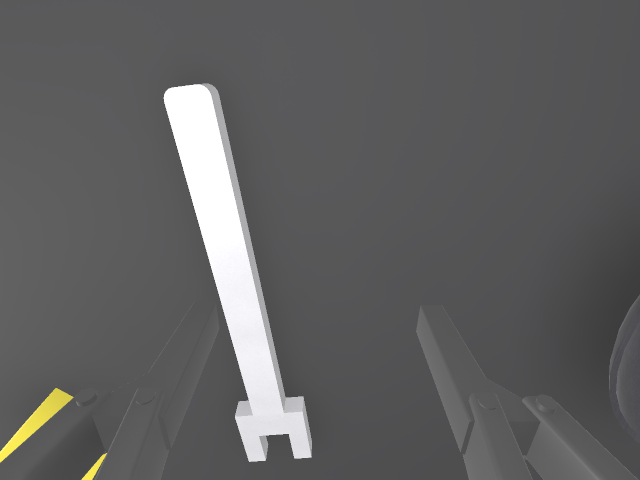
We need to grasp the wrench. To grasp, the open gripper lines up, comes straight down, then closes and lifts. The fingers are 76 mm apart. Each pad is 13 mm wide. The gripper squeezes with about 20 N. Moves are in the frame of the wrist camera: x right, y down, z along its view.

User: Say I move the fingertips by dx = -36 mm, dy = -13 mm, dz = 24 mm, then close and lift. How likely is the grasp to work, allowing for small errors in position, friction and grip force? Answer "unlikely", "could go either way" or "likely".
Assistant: could go either way

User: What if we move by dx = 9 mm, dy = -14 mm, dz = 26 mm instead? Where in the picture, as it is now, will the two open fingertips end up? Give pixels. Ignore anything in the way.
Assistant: [253, 271] and [421, 274]

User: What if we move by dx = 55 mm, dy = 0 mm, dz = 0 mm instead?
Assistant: [362, 315] and [562, 318]

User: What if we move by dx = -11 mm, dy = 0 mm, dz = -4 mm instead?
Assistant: [185, 318] and [392, 321]
